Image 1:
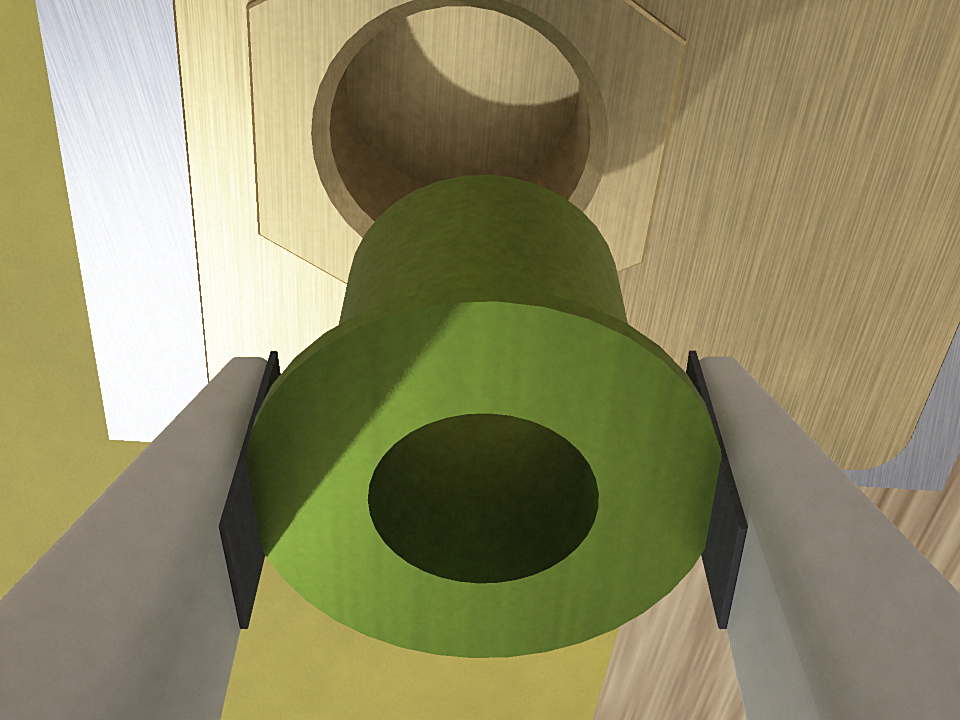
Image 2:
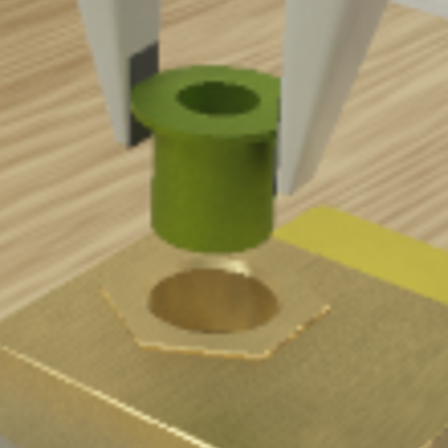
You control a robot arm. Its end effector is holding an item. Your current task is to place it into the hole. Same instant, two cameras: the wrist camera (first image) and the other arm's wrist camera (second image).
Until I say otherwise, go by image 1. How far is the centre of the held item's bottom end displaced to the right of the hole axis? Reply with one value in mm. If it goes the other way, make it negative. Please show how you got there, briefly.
Leading end at x=483, y=299, hole at x=460, y=145
Gap along the axis ≈ 24.3 mm
Pushed straight in, it lands at x=483, y=198
Its miss has a component of 24.4 px to the right
Scale that way ≈ 7.97 px/mm
Offset = 24.4 / 7.97 = 3.1 mm
=> 3.1
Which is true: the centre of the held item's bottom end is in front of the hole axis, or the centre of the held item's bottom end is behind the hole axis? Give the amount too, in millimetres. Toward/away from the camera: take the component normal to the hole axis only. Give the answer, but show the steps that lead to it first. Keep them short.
Image 1: leading end at x=483, y=299, hole at x=460, y=145
Image 2: leading end at x=212, y=223, hole at x=213, y=294
Let g be the gap along the axis, d the offset away from image 1's camera, and s the offset to the right in image 1
s ≈ 3.1 mm
In image 1 it looks 16.2 mm out along the axis: 0.4 g + 0.92 d - 0.03 s = 16.2
In image 2 it looks 16.7 mm out along the axis: 0.85 g - 0.44 d - 0.27 s = 16.7
Solving: g = 24.3 mm, d = 7.1 mm
=> 7.1 mm behind
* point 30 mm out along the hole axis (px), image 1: x=454, y=267
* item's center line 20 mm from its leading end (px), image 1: x=483, y=414
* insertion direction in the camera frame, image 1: [0.00, -0.58, 0.81]
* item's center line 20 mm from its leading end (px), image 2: x=216, y=147
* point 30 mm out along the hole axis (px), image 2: x=218, y=187
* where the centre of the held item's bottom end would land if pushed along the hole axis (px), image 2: x=208, y=310
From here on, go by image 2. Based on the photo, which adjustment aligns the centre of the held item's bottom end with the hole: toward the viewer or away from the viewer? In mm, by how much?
7.7 mm away
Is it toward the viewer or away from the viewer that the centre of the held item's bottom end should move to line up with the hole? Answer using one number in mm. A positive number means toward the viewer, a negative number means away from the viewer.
-7.7
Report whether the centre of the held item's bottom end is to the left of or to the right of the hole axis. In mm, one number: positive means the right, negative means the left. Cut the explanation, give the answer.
-1.2
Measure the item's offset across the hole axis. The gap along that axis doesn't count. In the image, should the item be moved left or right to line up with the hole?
Right
